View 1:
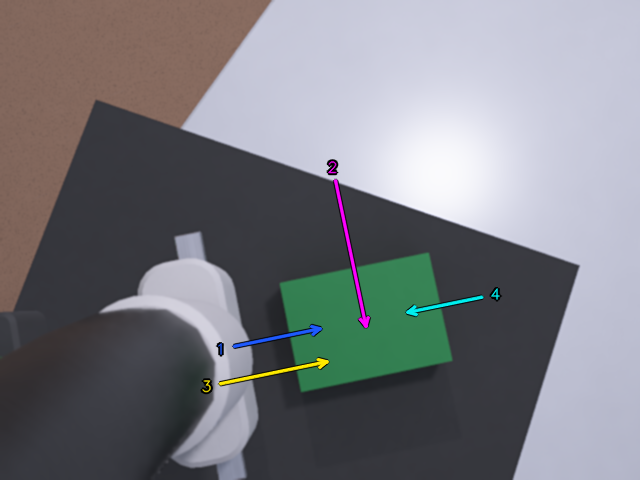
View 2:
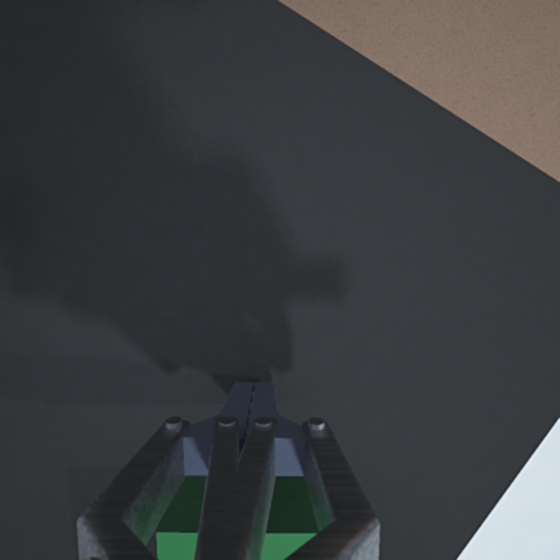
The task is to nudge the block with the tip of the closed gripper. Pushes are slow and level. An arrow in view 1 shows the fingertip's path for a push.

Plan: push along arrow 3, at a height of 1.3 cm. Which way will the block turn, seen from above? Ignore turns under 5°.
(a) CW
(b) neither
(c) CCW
c
